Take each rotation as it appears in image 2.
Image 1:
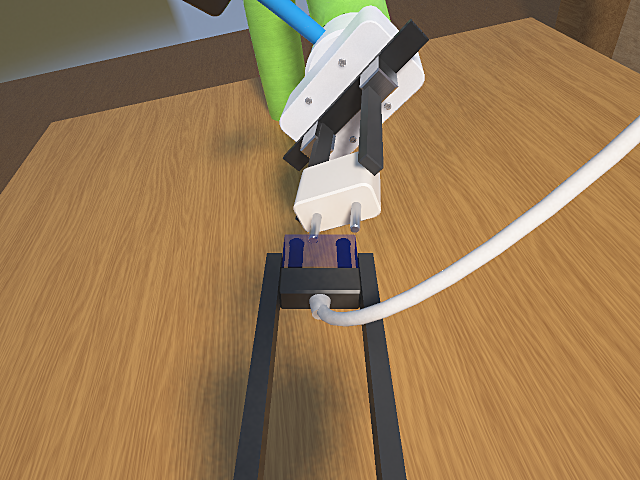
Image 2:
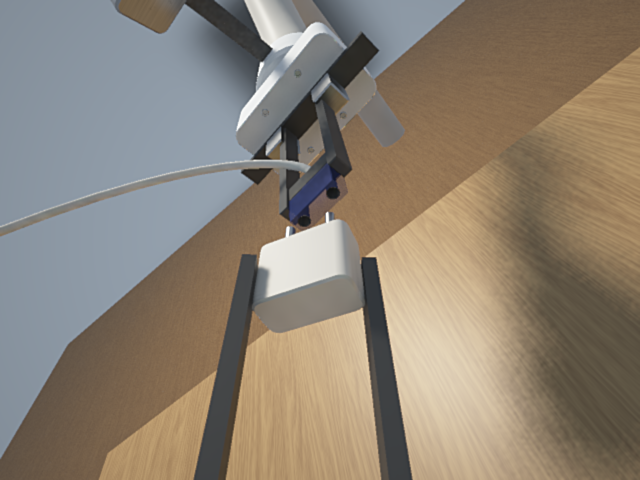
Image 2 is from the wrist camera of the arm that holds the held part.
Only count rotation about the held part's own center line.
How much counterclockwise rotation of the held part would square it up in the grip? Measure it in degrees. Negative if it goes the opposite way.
-26
